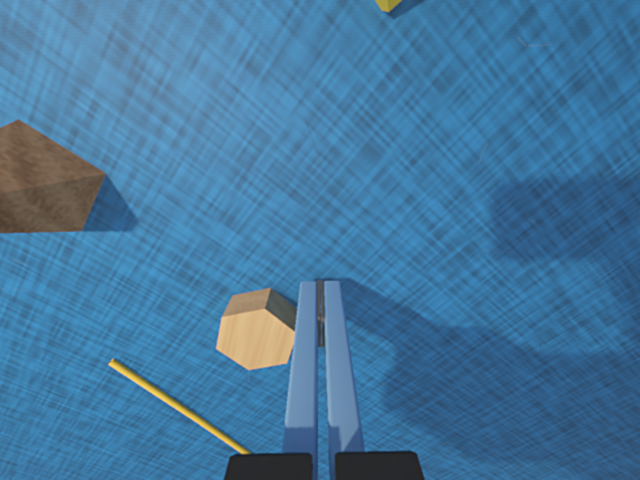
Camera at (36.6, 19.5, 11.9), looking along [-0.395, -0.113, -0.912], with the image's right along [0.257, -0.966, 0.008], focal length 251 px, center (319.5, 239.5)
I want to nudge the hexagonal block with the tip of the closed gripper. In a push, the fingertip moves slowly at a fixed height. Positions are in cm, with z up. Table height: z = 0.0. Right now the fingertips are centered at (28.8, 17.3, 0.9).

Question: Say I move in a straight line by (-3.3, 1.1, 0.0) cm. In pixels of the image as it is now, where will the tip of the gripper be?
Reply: (288, 334)

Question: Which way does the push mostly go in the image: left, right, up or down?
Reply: down

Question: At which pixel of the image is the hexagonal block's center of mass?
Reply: (259, 329)

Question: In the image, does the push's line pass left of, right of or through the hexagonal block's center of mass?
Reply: Right of it

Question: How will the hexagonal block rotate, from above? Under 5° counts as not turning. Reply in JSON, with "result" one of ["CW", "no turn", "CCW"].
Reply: {"result": "CW"}

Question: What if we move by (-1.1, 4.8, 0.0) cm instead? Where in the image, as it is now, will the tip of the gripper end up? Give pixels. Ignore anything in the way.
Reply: (228, 290)
